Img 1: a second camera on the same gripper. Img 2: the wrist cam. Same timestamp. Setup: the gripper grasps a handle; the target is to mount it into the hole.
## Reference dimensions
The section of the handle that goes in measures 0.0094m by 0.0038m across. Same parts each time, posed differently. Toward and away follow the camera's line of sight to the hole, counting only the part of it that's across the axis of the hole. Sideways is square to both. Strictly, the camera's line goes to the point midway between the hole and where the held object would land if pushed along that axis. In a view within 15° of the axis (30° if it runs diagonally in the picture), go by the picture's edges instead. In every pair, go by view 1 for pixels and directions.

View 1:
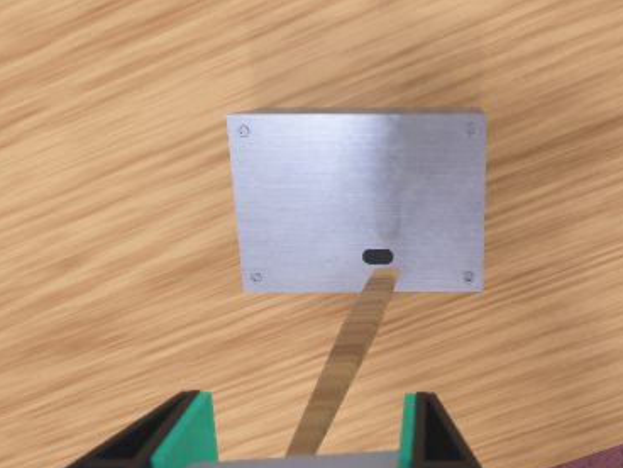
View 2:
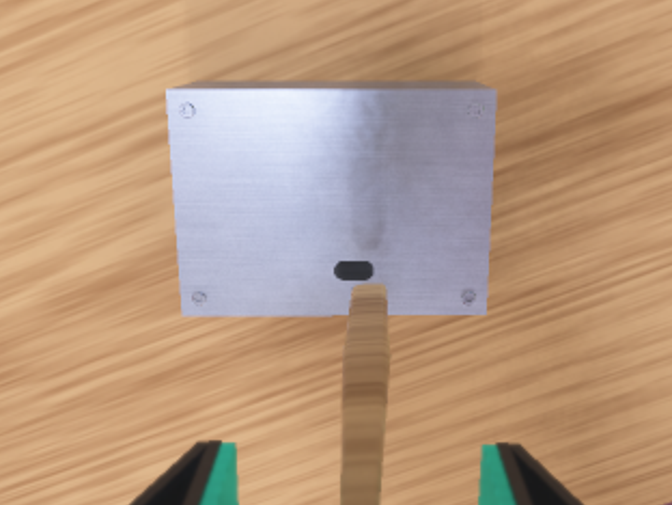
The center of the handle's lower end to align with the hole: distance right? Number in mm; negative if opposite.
-5

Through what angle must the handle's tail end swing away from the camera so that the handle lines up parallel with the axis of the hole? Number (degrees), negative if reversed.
5

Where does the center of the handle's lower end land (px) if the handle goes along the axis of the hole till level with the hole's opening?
(389, 261)

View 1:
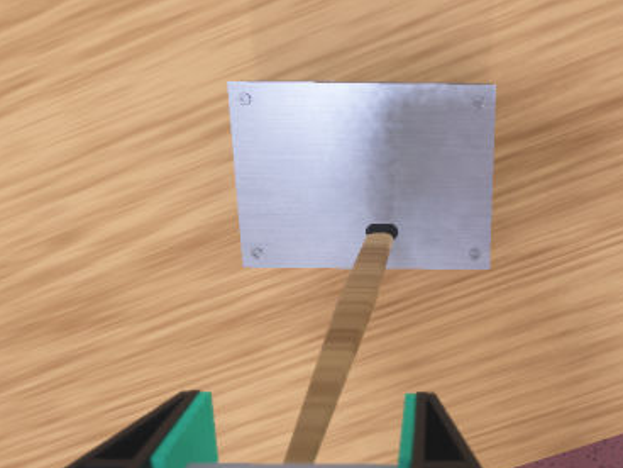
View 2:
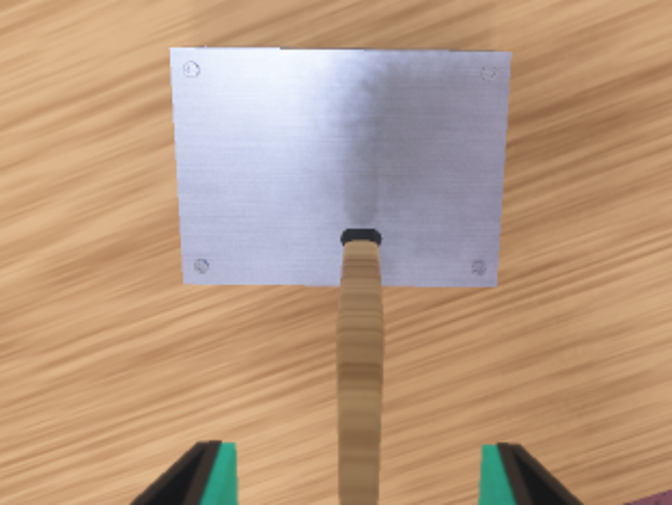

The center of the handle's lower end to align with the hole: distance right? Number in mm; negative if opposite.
0

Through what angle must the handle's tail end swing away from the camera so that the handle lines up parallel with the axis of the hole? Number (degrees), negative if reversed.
0

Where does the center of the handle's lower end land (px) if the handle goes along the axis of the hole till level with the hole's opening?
(381, 231)

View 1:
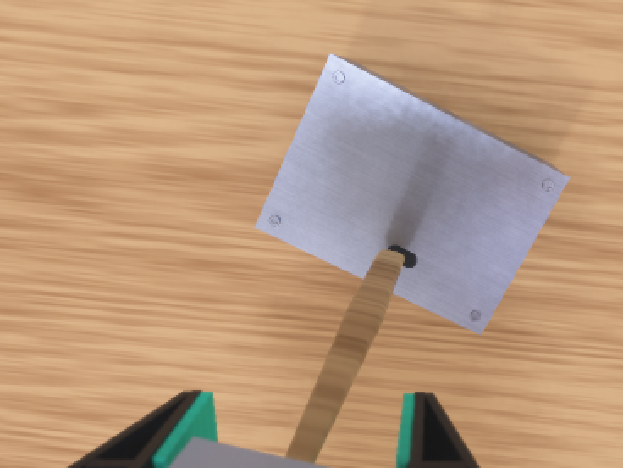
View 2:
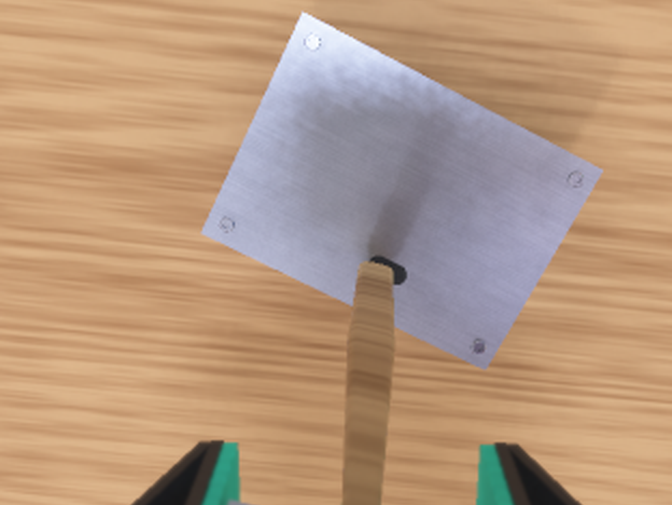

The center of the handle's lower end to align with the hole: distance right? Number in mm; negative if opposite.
3

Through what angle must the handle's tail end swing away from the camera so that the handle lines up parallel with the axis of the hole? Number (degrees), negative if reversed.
2

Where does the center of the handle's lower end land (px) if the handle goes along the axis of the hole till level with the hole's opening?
(392, 252)
